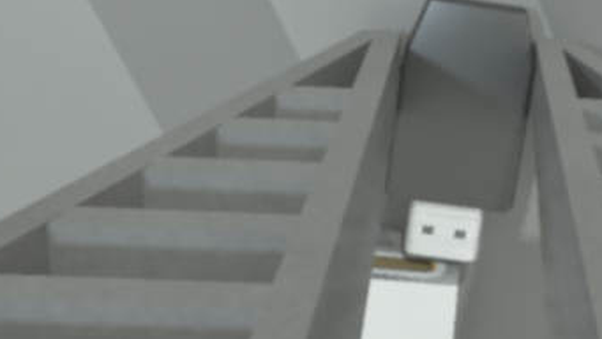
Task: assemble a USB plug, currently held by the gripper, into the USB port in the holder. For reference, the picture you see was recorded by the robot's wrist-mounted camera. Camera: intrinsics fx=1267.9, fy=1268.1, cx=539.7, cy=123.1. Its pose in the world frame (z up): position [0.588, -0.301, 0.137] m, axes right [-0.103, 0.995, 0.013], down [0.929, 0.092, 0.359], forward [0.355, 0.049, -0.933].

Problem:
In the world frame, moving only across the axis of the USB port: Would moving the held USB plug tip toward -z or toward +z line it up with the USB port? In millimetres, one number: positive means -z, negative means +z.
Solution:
-0.5
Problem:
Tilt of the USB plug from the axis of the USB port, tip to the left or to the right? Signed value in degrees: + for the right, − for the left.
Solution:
-4
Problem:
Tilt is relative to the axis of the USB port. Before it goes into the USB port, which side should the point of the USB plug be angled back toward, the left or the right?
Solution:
It should be angled back toward the right.
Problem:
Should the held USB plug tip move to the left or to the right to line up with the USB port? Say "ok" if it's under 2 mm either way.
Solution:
left
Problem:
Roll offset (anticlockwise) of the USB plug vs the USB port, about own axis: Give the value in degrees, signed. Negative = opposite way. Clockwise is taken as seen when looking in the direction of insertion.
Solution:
2
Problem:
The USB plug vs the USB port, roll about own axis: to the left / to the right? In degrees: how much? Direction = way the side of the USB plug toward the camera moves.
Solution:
right, 2°
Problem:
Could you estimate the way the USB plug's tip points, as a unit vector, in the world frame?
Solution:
[1.00, -0.06, 0.07]
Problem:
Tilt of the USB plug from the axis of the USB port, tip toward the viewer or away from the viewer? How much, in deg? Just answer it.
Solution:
toward, 4°
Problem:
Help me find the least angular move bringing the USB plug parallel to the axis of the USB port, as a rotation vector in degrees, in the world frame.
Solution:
[0, 4, 3]
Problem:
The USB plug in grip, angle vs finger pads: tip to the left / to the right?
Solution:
left
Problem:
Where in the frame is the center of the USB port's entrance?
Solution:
(397, 264)
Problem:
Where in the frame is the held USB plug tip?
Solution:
(440, 254)
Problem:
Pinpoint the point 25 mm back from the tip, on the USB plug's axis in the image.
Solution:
(471, 45)
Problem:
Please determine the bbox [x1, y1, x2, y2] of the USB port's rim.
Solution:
[358, 255, 436, 272]
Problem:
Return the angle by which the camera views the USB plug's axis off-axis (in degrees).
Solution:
67°
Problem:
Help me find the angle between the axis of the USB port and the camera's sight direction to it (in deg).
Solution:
62°
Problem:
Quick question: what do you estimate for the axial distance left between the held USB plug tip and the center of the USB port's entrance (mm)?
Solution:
1.4 mm
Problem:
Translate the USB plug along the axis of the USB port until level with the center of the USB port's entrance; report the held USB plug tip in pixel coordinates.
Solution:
(439, 265)
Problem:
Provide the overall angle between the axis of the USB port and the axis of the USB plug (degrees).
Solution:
5°
